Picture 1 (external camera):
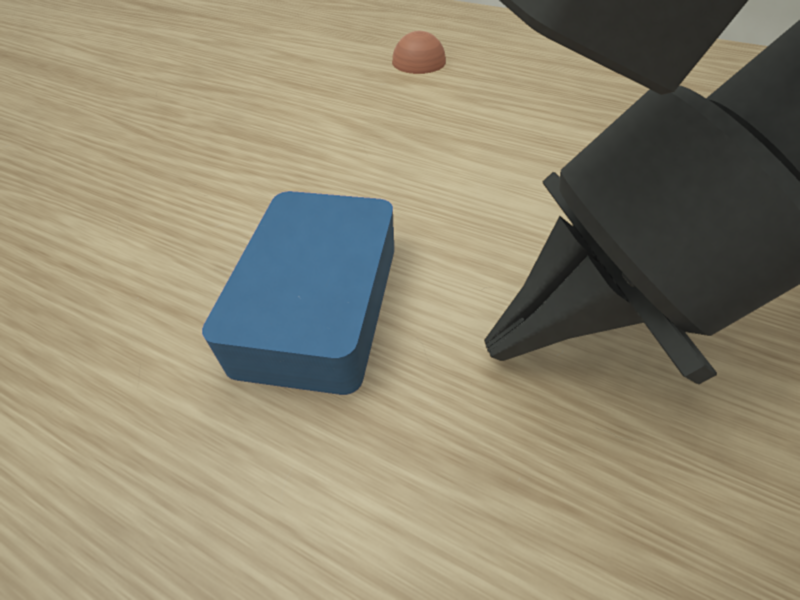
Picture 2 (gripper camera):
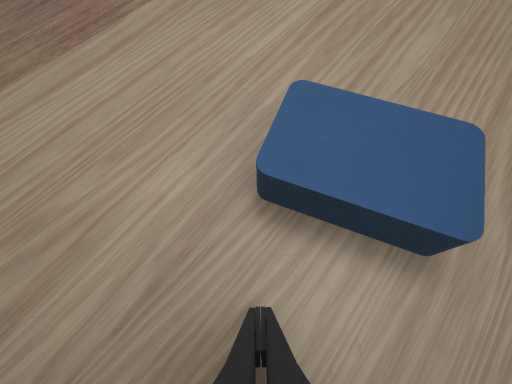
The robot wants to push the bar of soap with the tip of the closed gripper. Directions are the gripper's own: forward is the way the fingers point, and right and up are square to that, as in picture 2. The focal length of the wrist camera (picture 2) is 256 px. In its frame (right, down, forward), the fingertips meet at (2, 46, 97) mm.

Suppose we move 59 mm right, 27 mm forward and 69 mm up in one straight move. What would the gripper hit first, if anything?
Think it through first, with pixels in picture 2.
Path of the gripper's tip: (260, 314) to (406, 119)
Height above the table: 8 mm to 35 mm
After 49 mm, a finger hits the bar of soap at (349, 202).
Answer: The bar of soap

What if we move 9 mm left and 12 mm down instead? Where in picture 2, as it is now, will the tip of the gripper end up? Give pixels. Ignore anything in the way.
(237, 338)

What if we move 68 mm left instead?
(80, 315)

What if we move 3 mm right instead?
(267, 314)

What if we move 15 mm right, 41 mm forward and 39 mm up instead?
(289, 185)
